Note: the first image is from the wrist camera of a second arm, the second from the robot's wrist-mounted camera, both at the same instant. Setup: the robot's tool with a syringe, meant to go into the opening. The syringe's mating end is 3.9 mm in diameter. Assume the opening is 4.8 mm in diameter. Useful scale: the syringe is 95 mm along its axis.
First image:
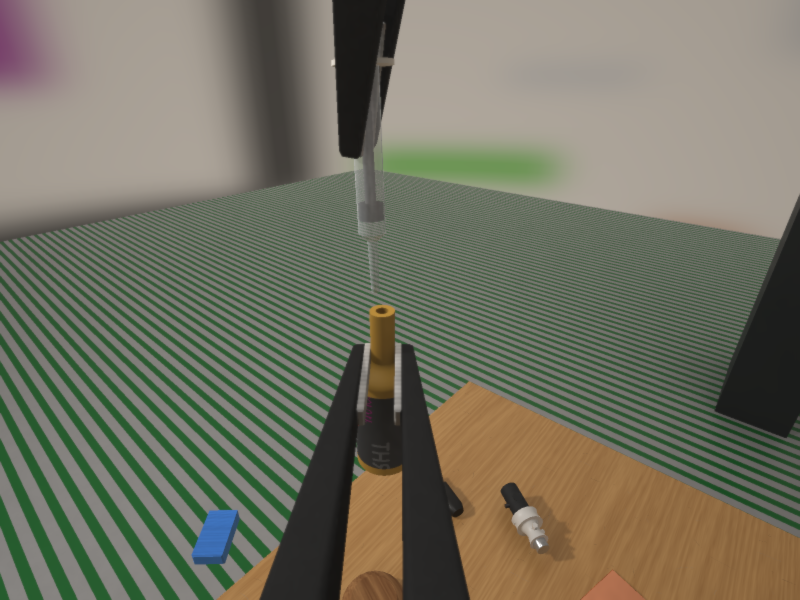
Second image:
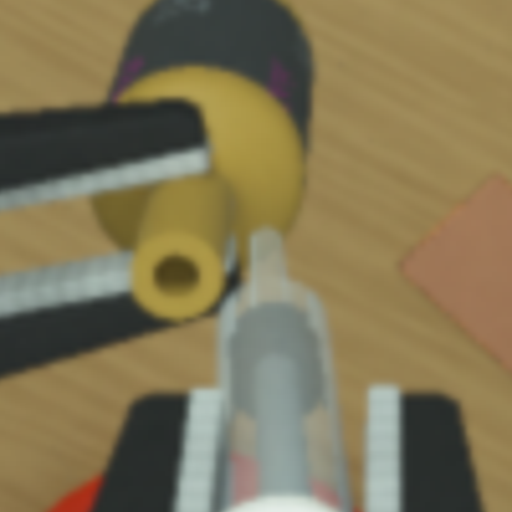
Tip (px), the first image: (375, 291)
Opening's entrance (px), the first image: (382, 310)
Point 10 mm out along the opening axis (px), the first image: (381, 286)
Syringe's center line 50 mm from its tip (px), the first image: (368, 157)
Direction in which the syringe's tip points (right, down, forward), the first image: [0.03, 0.92, 0.40]
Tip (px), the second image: (266, 242)
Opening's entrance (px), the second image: (176, 276)
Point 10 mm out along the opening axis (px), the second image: (168, 316)
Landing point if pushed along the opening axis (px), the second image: (267, 231)
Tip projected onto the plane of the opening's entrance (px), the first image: (375, 298)

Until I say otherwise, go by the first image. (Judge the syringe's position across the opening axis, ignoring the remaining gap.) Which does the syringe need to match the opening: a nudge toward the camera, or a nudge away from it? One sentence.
It needs a nudge toward the camera.

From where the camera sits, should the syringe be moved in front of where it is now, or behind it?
in front

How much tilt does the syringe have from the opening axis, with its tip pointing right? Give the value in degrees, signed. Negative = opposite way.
1

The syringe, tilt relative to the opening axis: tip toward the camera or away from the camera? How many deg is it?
Toward, 4°

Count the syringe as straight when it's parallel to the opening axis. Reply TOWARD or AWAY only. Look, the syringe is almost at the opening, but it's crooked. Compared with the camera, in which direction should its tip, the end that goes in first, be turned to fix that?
AWAY
